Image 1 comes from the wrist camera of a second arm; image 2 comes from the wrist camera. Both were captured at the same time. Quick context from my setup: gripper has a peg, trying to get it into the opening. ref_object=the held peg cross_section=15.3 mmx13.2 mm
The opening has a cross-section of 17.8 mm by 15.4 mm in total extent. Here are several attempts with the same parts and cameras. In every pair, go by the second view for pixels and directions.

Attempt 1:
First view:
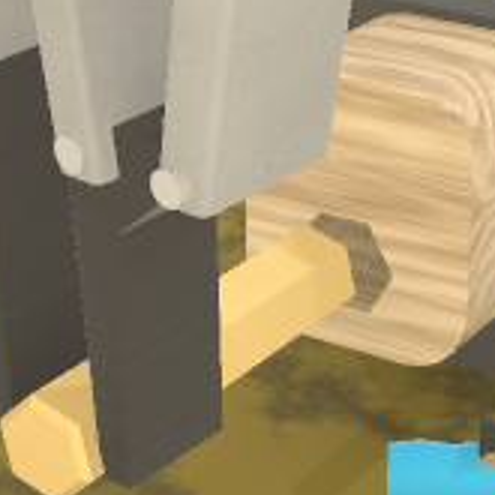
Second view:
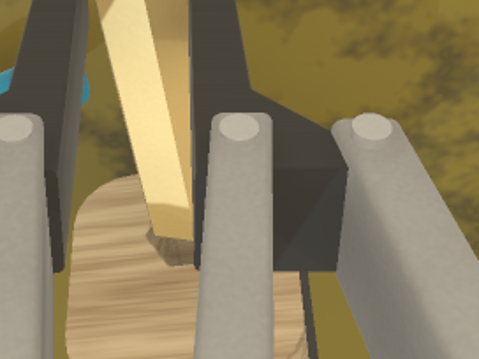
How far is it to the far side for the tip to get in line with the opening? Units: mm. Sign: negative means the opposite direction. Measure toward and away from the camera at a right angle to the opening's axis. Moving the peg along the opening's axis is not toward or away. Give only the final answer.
2
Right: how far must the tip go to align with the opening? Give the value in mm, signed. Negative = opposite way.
1
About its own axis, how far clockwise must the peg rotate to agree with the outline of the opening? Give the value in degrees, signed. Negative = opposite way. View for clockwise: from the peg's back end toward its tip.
-17
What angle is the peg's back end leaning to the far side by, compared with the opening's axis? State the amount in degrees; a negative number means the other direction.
-1
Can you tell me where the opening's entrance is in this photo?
[192, 228]
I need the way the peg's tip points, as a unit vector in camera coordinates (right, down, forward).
[0.14, 0.78, 0.61]

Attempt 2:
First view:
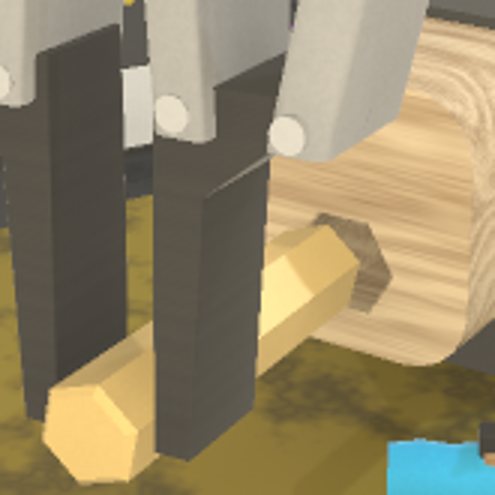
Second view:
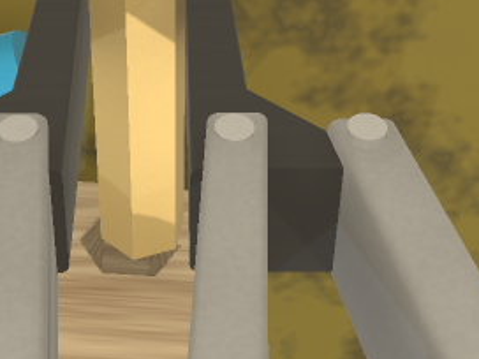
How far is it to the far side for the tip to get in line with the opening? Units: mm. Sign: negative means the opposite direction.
1
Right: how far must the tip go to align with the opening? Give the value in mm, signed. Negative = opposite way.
-2
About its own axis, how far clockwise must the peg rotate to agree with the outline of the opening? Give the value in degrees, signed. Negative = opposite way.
19
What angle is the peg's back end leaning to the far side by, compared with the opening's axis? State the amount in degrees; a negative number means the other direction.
-3
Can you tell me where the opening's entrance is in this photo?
[129, 240]
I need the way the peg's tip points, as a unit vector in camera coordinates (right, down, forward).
[0.00, 0.83, 0.56]

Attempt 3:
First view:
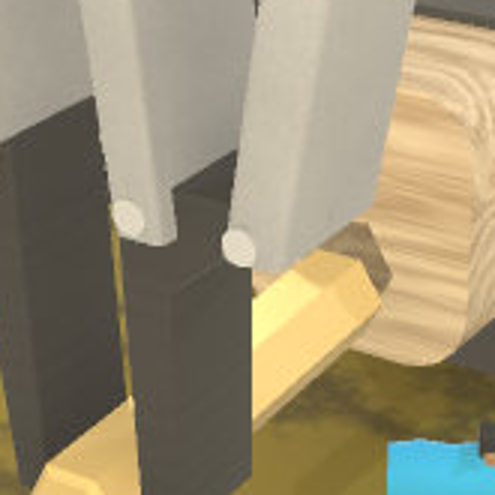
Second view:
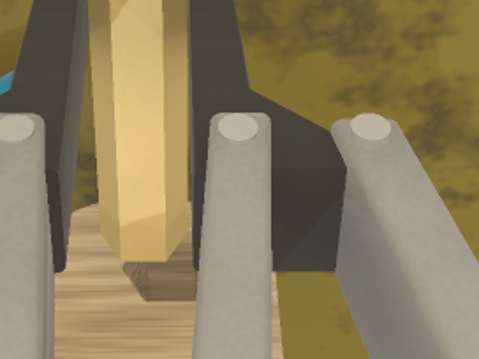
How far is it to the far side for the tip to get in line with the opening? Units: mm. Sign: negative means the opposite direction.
0
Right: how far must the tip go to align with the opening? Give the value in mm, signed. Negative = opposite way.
5
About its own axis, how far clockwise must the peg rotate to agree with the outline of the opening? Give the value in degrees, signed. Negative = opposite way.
0
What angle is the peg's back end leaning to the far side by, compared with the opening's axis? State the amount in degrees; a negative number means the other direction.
5
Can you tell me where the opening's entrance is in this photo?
[171, 263]
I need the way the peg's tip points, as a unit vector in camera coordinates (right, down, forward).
[0.00, 0.85, 0.53]

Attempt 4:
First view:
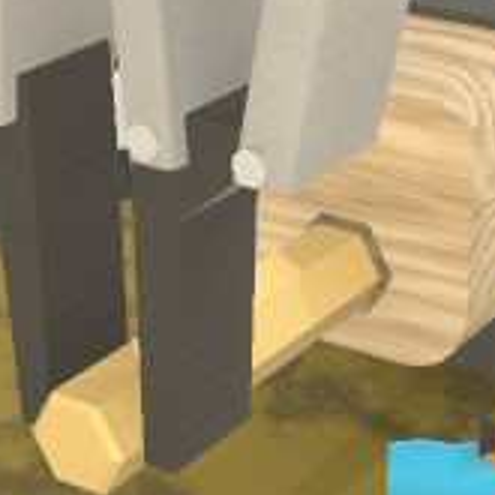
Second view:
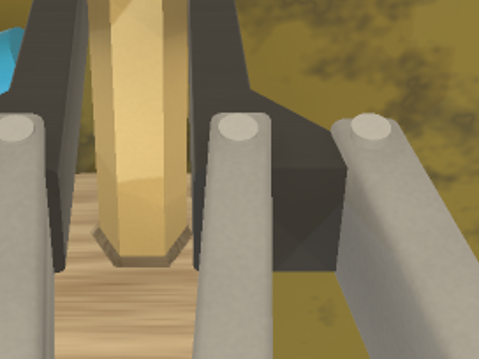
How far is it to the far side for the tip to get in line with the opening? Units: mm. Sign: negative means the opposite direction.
0
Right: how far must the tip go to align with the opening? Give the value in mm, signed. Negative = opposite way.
0
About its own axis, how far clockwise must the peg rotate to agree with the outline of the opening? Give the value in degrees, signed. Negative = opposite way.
0
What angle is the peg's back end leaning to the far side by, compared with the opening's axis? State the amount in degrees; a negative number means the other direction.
0
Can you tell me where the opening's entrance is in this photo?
[143, 231]
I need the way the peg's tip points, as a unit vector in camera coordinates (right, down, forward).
[0.00, 0.83, 0.56]

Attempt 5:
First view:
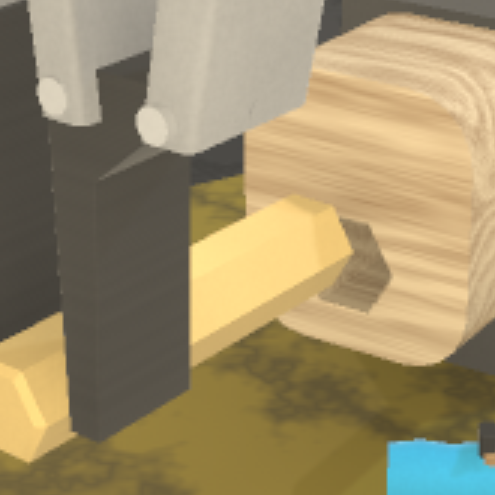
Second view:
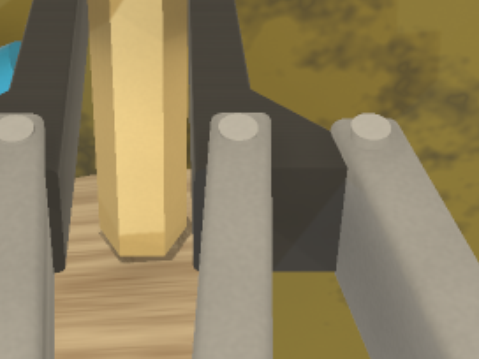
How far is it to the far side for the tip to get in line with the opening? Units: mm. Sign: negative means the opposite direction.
7
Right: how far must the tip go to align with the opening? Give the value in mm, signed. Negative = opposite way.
1
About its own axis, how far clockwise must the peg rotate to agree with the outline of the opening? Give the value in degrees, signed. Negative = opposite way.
0
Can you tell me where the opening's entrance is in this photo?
[147, 227]
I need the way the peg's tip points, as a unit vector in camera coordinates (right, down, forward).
[0.00, 0.83, 0.56]
